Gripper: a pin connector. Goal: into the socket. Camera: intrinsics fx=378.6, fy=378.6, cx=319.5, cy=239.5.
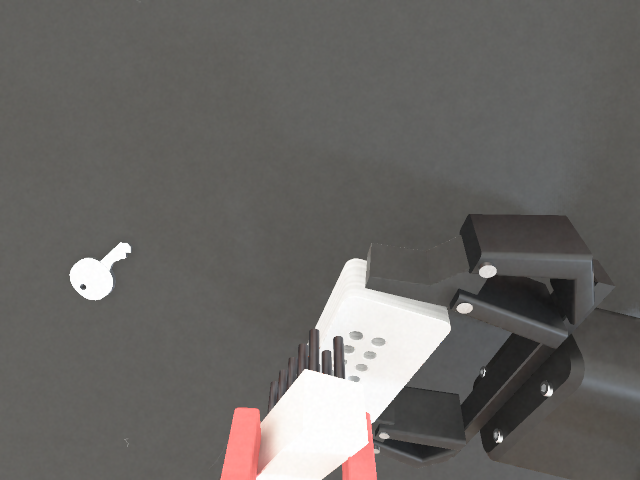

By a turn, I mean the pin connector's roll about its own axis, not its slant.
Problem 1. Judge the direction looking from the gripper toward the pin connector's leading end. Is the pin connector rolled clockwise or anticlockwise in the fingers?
Clockwise

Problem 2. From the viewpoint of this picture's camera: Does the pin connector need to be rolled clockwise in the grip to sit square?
No

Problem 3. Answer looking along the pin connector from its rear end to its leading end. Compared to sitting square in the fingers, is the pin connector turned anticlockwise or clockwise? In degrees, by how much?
Clockwise, 23°

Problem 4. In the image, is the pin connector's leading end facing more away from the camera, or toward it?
Away
